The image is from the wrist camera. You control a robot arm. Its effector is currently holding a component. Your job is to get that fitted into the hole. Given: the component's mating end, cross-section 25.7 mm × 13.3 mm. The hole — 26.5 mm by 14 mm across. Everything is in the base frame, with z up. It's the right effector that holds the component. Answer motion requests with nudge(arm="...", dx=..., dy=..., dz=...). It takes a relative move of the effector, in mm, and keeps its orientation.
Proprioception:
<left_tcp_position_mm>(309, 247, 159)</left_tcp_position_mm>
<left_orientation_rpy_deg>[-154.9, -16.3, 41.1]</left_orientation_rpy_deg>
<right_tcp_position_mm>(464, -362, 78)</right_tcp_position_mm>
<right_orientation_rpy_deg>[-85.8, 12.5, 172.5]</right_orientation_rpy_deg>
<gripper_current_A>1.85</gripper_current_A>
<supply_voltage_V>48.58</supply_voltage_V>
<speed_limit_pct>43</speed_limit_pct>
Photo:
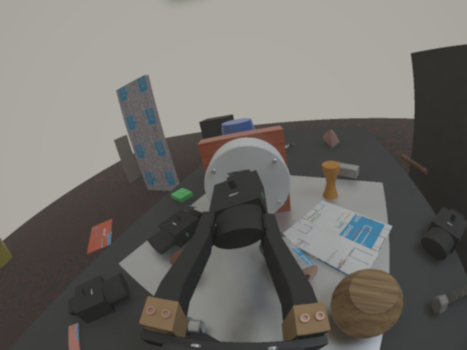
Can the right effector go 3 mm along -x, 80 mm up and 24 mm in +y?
nudge(arm="right", dx=-3, dy=24, dz=80)
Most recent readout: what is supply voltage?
48.58 V
